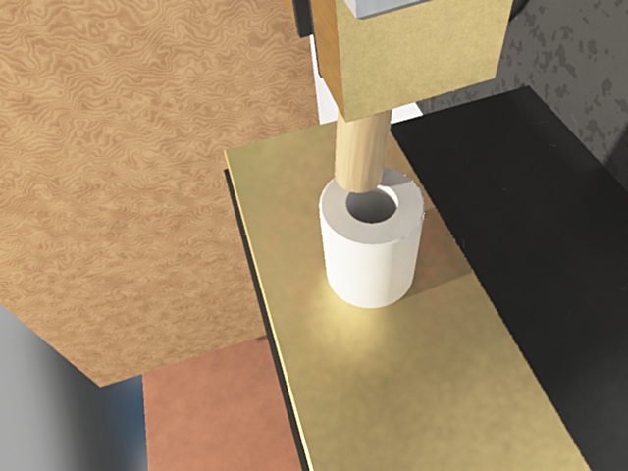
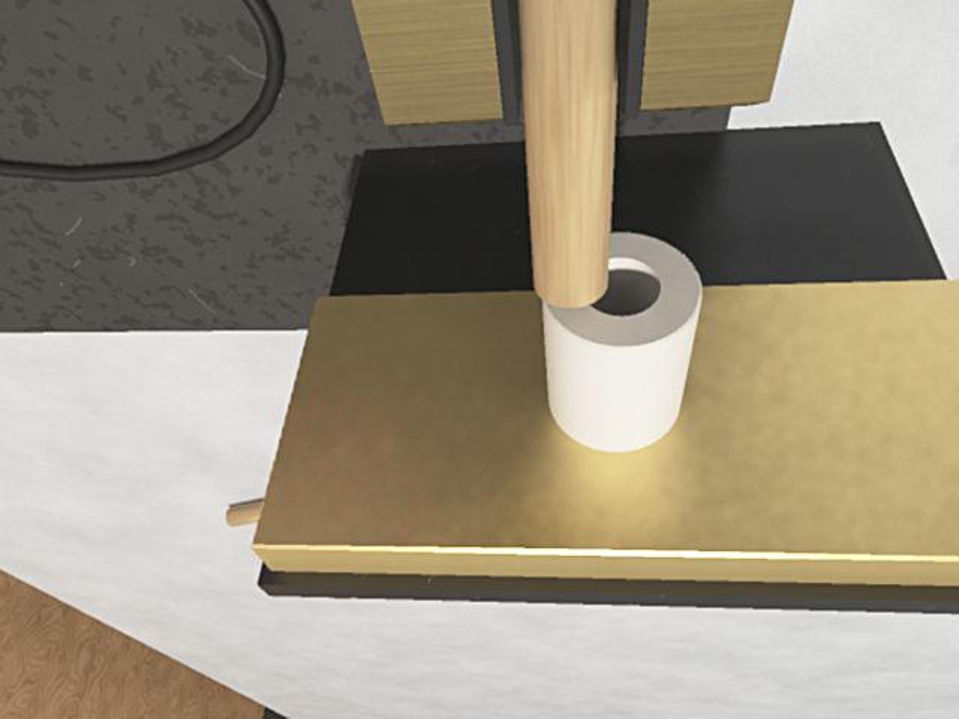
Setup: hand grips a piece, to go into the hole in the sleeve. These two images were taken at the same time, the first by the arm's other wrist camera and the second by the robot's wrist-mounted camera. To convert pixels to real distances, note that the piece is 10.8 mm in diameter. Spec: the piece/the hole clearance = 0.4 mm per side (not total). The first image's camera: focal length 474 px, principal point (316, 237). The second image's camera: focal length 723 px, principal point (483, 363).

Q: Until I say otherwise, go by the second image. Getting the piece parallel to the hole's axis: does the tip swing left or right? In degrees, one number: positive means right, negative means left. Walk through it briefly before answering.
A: Tip at (570, 288)
30 mm back along its center line: (569, 101)
If it were straight, that would be at (567, 113)
The difference has a component of 1.0 px right
At about 8.64 px/mm, that's 1.0 / 8.64 = 0.1 mm
Its rear end leans asin(0.1 / 30) = 0° that way
Final answer: 0
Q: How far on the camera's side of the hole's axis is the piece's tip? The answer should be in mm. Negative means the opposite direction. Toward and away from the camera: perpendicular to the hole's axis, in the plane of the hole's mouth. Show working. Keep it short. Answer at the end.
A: The second image: tip at (570, 288), hole at (620, 286)
The first image: tip at (357, 178), hole at (371, 202)
Let g be the gap along the axis, d the offset away from the second image's camera, and s the offset to the right in the second image
s ≈ -7.3 mm
In the second image it looks -0.6 mm out along the axis: 0.67 g + 0.74 d + 0.04 s = -0.6
In the first image it looks -3.3 mm across the axis (right is positive): 0.94 d + 0.33 s = -3.3
Solving: g = 0.6 mm, d = -0.9 mm
Final answer: 0.9
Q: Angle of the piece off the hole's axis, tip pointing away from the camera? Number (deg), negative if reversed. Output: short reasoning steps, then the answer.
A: Tip at (570, 288)
30 mm back along its center line: (569, 101)
If it were straight, that would be at (567, 113)
The difference has a component of 12.5 px away from the camera
At about 5.17 px/mm, that's 12.5 / 5.17 = 2.4 mm
Its rear end leans asin(2.4 / 30) = 5° that way, so its tip points towards the camera
Final answer: -5
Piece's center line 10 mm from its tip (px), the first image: (361, 146)
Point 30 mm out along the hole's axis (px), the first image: (374, 92)
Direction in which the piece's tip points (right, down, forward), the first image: [0.00, 0.59, 0.81]
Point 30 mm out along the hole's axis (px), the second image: (632, 110)
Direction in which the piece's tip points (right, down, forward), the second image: [0.10, 0.65, 0.75]
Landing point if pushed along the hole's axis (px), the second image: (570, 290)
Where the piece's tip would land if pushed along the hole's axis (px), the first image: (357, 180)
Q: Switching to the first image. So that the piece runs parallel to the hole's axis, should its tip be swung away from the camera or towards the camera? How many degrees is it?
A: 1 degree away
